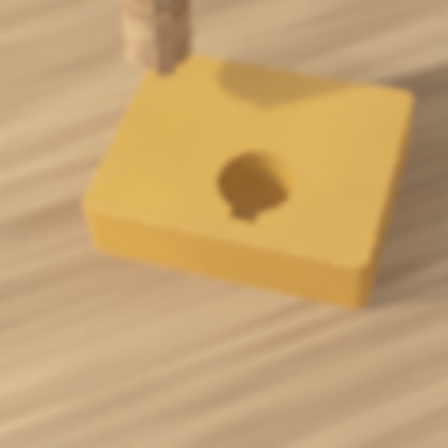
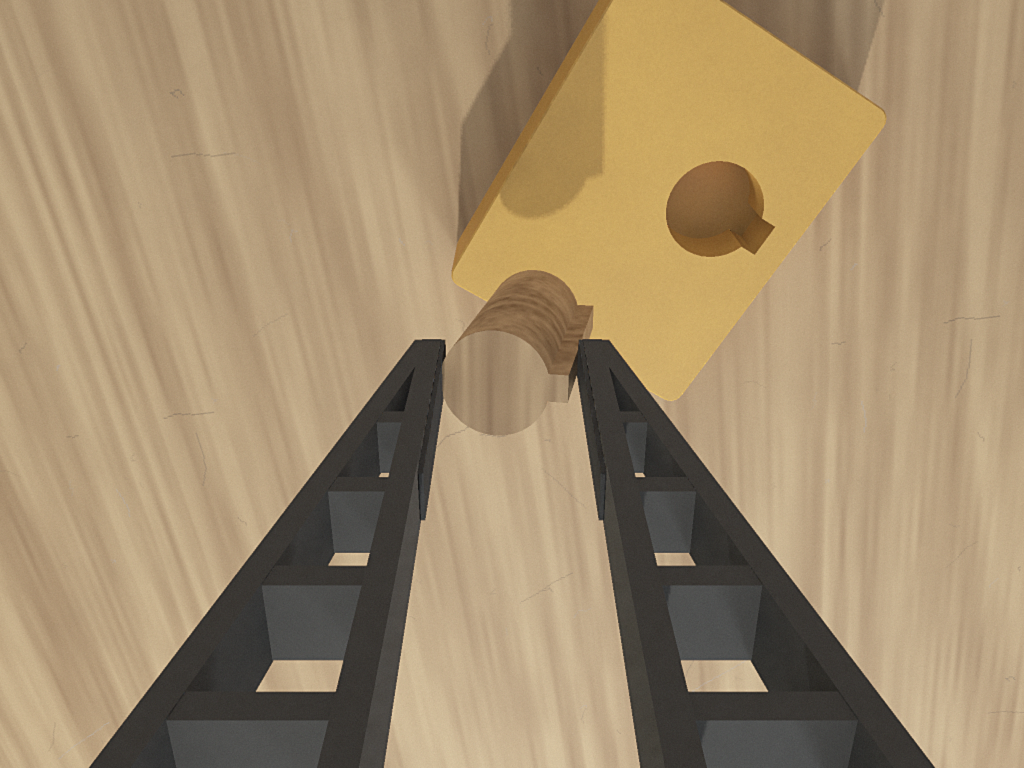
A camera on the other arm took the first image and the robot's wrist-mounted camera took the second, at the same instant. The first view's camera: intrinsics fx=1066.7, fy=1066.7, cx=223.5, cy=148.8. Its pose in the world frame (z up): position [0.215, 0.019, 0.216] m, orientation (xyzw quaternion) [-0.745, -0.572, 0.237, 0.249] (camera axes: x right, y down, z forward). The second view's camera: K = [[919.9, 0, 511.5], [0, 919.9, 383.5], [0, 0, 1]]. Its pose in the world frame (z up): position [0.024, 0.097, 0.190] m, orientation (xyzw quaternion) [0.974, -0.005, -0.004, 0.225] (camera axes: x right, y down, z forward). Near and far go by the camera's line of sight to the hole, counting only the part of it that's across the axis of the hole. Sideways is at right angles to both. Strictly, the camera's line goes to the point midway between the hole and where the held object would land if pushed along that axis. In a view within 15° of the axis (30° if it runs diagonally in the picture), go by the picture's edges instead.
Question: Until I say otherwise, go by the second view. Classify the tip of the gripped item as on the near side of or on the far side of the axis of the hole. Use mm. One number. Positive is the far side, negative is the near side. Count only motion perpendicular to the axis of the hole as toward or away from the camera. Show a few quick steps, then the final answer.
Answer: The second view: tip at (534, 313), hole at (714, 210)
The first view: tip at (158, 51), hole at (256, 181)
Let g be the gap along the axis, d the offset away from the second view's camera, and s the offset to the right in the second view
s ≈ -37.6 mm
In the second view it looks -4.1 mm out along the axis: 0.33 g + 0.9 d + 0.29 s = -4.1
In the first view it looks 33.5 mm out along the axis: 0.62 g - 0.41 d - 0.67 s = 33.5
Solving: g = 14.8 mm, d = 2.1 mm
Answer: +2.1
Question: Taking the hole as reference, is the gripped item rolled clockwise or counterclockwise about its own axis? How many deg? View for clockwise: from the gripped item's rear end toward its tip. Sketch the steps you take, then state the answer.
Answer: Across its tip, its midline runs from (483, 310) to (585, 316)
Matched to the hole, that would run from (490, 285) to (577, 341)
So it's rolled about 31° counterclockwise
Answer: 31° counterclockwise
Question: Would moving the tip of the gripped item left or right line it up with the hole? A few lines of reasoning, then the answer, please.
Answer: Tip at (534, 313), hole at (714, 210)
Gap along the axis ≈ 14.9 mm
Pushed straight in, it lands at (533, 285)
Its miss has a component of 196.2 px left
Scale that way ≈ 5.22 px/mm
Offset = 196.2 / 5.22 = 37.6 mm
Answer: Right
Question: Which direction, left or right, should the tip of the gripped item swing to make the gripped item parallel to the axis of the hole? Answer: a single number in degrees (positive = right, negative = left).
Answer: -7
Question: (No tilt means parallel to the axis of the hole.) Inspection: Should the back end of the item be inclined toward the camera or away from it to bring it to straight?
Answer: The back end should be inclined 9° away from the camera.
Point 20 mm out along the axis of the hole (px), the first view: (252, 125)
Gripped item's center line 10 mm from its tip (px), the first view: (156, 16)
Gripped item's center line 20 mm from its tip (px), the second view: (515, 347)
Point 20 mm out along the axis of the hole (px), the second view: (737, 241)
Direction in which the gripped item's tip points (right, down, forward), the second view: [0.18, -0.35, 0.92]
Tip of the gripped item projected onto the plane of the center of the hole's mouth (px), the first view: (165, 92)
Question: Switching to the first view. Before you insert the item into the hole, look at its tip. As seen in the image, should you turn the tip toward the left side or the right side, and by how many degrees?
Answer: The right side, 4 degrees
